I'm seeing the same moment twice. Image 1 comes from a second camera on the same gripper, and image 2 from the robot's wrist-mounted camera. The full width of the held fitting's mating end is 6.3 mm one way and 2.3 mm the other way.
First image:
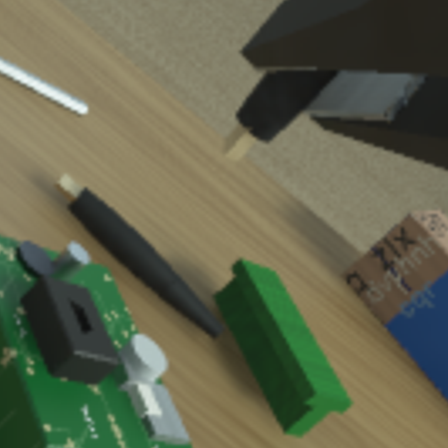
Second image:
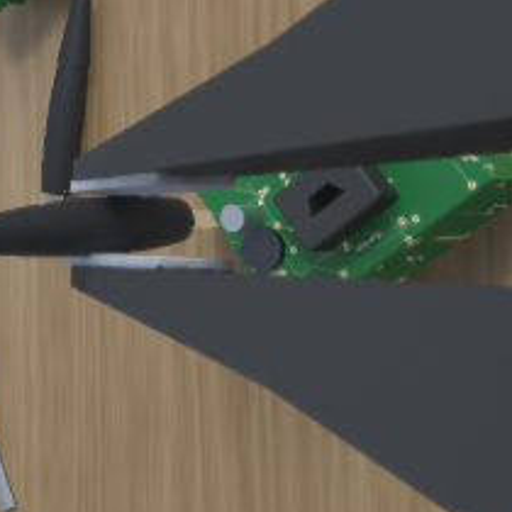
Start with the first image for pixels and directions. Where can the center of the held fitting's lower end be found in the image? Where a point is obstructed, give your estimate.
(229, 153)
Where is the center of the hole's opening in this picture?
(81, 317)
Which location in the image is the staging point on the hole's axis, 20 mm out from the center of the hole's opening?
(161, 238)
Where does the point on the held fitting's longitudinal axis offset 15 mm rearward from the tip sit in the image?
(294, 80)
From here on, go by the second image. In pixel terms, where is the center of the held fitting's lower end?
(199, 218)
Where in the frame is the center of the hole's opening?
(323, 197)
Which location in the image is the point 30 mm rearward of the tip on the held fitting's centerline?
(51, 229)
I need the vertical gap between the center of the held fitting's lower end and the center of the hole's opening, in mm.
40 mm
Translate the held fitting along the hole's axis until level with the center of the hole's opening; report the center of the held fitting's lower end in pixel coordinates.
(353, 219)
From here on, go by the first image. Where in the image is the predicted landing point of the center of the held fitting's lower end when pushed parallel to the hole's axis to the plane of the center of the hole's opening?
(61, 321)
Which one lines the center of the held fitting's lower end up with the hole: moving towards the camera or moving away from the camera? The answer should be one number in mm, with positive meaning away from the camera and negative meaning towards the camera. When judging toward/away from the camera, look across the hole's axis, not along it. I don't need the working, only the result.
6
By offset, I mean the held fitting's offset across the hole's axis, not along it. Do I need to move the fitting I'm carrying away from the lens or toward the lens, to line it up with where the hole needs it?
I need to move it away from the lens.
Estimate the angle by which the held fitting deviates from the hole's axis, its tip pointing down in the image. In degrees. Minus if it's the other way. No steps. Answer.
3
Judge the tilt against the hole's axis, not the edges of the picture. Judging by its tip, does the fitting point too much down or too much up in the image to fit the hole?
down
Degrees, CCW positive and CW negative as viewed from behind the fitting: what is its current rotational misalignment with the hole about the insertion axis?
-36°
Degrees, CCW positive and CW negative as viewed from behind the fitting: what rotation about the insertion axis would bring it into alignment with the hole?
36°
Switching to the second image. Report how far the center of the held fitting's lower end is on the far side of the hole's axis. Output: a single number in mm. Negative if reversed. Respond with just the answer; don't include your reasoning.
-5
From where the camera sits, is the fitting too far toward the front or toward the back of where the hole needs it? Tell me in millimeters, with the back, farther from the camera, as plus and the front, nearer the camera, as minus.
-5 mm
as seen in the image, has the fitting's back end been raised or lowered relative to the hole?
it's been lowered.
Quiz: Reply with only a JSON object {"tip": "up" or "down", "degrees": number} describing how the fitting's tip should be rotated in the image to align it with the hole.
{"tip": "down", "degrees": 3}
